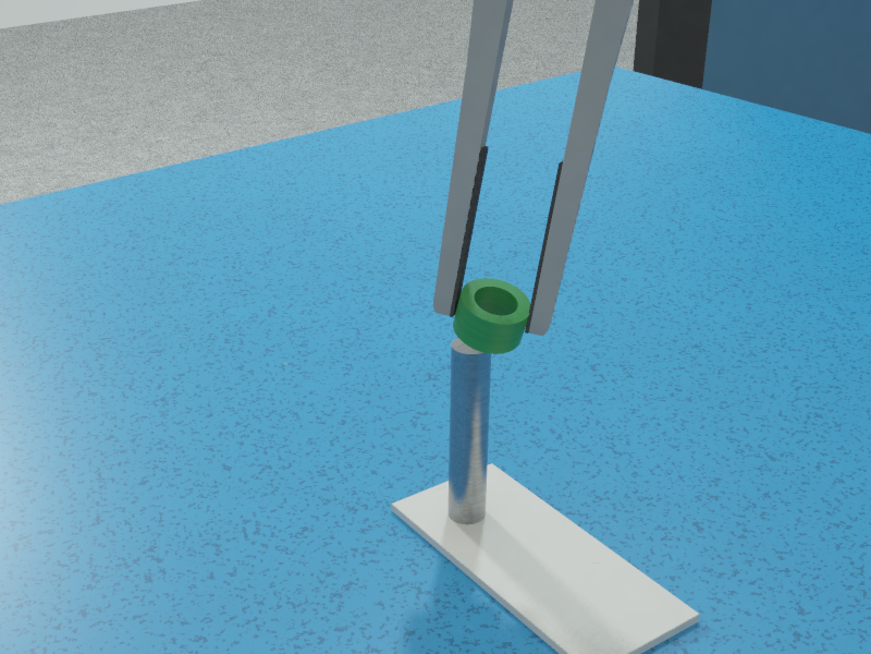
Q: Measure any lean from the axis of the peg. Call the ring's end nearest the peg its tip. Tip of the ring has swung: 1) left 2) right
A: 1
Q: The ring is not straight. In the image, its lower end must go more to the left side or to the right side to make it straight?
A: right
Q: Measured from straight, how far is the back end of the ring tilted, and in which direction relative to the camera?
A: 13°, toward the camera
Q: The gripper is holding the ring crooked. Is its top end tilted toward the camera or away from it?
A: toward
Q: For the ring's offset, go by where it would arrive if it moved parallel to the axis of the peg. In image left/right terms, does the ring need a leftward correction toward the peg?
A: Yes
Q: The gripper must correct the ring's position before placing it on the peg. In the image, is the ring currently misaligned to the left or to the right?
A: To the right
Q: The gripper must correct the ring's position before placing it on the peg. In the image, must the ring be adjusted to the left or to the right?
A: To the left
